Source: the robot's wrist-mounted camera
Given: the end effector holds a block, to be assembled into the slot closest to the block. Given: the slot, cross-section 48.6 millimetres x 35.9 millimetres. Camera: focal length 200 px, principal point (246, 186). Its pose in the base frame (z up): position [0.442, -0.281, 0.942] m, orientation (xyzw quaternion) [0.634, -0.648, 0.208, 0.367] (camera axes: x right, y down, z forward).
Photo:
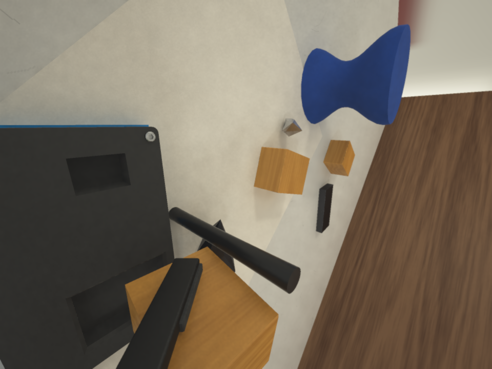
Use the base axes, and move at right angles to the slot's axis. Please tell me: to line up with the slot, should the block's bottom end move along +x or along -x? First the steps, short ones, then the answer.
Move right ≈ -21.0 mm, along [0.42, -0.91, 0.00]
Move farther from the camera ≈ 5.9 mm, along [-0.91, -0.42, 0.00]
x: -21.0 × 0.42 + 5.9 × -0.91 = -14.2 mm
=> -x
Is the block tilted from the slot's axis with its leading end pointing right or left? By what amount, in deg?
6° right
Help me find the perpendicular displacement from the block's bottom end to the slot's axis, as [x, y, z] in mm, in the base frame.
[-14.2, 16.5, 0.0]
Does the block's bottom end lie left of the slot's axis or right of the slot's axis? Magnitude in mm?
21.0 mm right
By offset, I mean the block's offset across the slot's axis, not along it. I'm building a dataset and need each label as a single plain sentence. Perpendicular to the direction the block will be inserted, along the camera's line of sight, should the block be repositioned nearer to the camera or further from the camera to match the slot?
It should be repositioned further from the camera.
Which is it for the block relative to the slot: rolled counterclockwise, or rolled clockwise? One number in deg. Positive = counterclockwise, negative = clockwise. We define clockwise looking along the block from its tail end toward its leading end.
0
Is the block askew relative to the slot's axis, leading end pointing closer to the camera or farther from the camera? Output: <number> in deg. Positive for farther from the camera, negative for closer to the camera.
-6
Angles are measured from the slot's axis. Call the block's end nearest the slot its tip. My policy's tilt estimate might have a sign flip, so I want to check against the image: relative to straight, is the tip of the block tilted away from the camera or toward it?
The tip is tilted toward the camera.
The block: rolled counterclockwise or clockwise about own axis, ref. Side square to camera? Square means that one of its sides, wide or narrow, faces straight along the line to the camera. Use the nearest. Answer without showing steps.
Clockwise
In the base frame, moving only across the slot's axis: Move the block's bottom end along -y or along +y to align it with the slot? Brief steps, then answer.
Move right ≈ -21.0 mm, along [0.42, -0.91, 0.00]
Move farther from the camera ≈ 5.9 mm, along [-0.91, -0.42, 0.00]
y: -21.0 × -0.91 + 5.9 × -0.42 = 16.6 mm
=> +y
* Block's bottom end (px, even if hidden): (172, 284)
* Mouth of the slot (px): (129, 297)
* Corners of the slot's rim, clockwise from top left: (71, 299), (163, 255), (169, 297), (88, 349)
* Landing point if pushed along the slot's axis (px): (155, 266)
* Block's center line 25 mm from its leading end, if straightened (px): (197, 309)
